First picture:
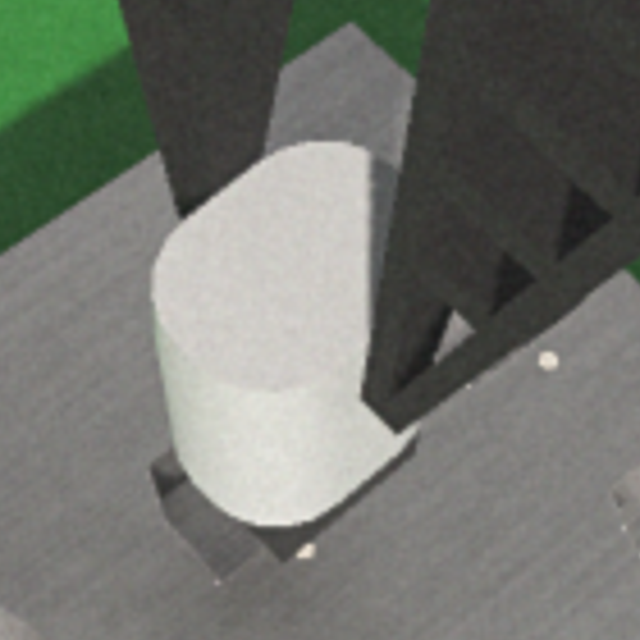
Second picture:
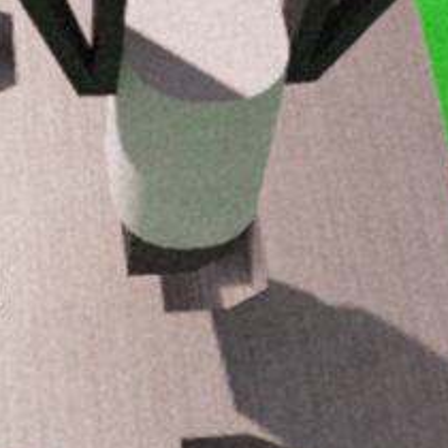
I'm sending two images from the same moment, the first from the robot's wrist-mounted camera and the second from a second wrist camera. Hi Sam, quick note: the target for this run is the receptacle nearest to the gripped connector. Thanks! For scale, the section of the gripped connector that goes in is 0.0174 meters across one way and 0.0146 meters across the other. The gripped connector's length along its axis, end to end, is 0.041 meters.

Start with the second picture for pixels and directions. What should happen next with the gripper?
Swing the gripped connector's tail end 2 deg right and 8 deg towards the camera, pivoting on its leading end. Move the gripped connector 5.9 mm right and 3.1 mm away from the camera. Then push it straight in.
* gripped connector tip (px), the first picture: (300, 458)
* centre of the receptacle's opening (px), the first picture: (239, 481)
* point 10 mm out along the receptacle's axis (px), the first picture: (245, 437)
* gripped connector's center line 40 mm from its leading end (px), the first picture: (296, 267)
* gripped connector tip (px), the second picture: (173, 218)
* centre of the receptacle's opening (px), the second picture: (210, 250)
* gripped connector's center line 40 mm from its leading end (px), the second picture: (200, 23)
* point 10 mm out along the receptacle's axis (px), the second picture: (217, 221)
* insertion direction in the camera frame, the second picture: [-0.02, 0.45, 0.89]
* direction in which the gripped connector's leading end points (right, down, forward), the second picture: [-0.02, 0.57, 0.82]
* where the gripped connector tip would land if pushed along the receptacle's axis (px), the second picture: (165, 260)
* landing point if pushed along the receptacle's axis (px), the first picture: (287, 519)
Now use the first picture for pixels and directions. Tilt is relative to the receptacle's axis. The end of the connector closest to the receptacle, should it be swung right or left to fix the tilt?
It should be swung left.
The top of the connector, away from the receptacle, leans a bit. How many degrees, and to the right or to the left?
5° to the left
